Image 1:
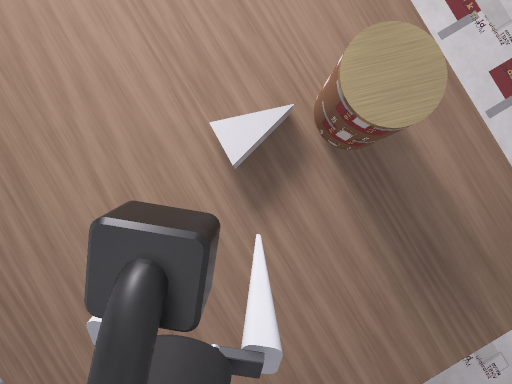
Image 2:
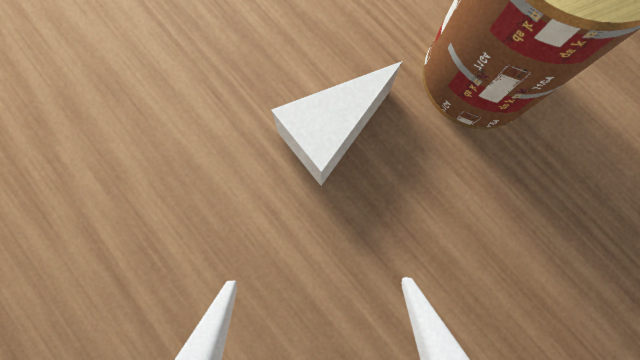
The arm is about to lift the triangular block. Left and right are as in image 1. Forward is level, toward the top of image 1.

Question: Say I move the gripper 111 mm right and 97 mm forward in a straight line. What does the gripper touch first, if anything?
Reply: The can
